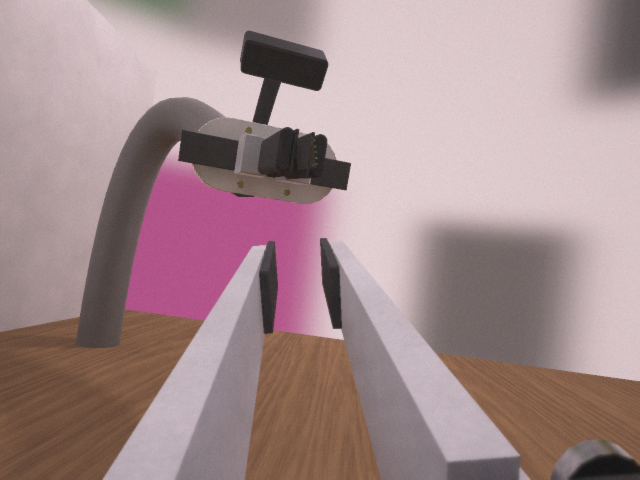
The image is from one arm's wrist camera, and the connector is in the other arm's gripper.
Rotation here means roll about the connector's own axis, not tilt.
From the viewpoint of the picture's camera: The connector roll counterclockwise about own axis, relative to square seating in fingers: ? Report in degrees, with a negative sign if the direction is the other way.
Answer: 15
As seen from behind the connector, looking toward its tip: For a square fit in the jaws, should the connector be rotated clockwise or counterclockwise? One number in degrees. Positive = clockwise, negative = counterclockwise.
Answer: -15
